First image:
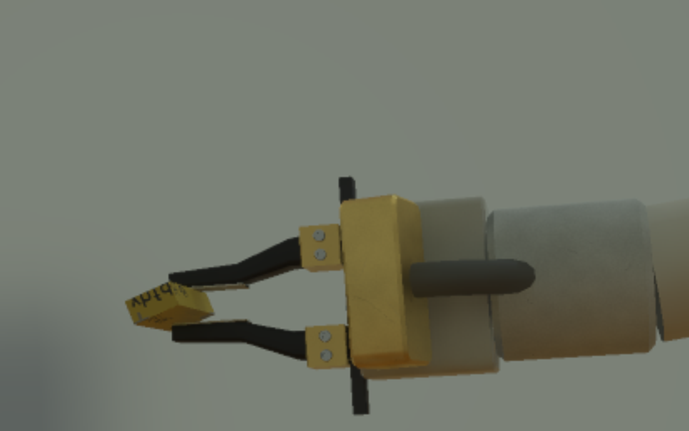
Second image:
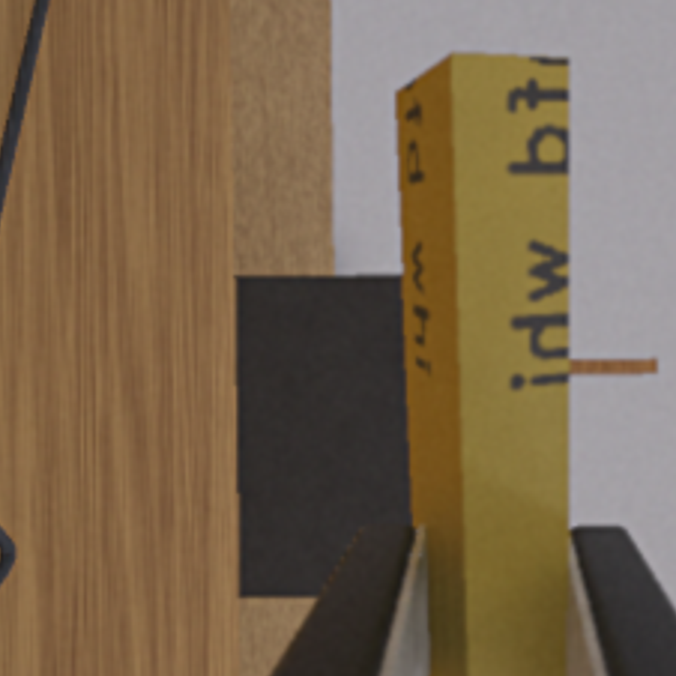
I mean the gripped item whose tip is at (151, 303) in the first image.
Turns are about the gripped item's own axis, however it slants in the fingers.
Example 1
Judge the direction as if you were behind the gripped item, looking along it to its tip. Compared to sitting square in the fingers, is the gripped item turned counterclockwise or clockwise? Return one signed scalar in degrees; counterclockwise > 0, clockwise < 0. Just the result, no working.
-20
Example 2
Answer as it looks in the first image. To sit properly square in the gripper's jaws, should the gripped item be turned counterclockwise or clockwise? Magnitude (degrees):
clockwise, 20°
